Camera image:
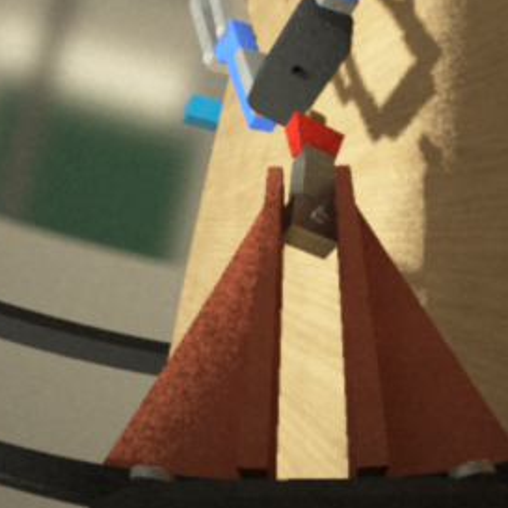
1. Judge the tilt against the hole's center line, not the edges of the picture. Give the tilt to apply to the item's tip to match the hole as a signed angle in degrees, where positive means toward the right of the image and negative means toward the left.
+4°
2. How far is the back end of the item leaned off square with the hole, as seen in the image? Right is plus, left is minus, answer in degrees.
4°
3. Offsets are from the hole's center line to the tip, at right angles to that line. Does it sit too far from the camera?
No.
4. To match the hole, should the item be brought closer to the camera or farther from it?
Farther
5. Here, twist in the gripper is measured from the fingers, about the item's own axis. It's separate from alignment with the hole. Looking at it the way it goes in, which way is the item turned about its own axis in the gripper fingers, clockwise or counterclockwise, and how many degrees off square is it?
31° clockwise
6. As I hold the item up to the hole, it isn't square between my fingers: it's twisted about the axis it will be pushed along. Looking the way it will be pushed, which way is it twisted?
Clockwise
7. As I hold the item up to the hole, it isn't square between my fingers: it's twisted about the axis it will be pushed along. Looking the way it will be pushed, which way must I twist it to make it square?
Counterclockwise
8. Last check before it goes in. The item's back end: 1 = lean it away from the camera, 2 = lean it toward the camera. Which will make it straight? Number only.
1
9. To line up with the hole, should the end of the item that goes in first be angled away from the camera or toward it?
toward
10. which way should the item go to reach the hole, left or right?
left
